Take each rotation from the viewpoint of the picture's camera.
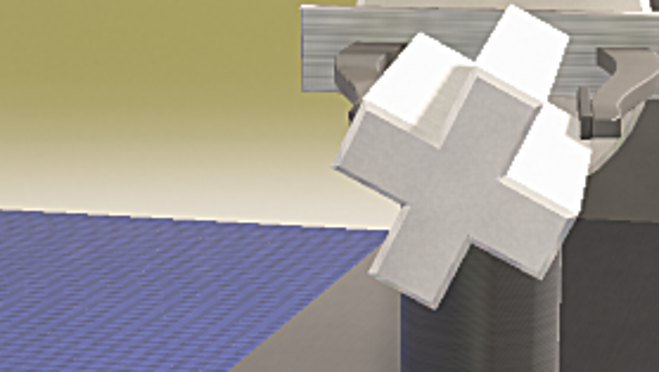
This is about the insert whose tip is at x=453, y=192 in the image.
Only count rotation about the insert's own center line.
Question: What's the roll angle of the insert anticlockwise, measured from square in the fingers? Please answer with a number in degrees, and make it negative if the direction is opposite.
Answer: -27
